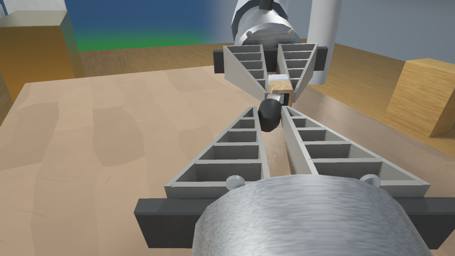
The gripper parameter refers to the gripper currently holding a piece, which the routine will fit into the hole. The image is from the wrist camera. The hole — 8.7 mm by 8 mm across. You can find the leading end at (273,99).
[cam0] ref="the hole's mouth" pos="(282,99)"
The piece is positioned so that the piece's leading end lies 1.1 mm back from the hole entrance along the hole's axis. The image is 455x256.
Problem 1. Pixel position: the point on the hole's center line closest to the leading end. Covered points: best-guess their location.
(282,100)

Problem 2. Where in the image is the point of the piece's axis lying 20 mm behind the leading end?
(268,115)

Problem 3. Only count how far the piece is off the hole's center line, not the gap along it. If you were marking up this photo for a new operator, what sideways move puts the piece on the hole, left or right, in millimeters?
Right, 4.8 mm

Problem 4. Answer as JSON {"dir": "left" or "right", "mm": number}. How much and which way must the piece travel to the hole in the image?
{"dir": "right", "mm": 4.8}

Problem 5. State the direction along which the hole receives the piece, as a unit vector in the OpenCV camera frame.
[0.03, -0.59, 0.81]

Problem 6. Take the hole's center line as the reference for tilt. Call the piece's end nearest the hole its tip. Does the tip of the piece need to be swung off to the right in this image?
No.

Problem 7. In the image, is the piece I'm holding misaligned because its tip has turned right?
Yes

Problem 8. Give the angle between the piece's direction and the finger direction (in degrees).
15

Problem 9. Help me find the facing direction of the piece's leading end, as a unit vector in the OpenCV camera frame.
[0.27, -0.53, 0.81]

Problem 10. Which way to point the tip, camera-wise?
Toward the camera.

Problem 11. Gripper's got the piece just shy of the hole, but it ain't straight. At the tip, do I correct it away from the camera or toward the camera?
Toward

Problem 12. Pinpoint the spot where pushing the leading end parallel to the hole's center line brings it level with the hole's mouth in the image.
(273,98)

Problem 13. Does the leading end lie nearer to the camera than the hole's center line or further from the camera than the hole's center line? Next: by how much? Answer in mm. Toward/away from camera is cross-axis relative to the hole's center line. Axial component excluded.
2.6 mm nearer

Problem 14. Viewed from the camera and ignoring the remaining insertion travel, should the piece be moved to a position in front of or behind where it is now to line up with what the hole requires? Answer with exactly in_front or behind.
behind

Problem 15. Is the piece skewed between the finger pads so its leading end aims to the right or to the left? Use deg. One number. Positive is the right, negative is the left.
14
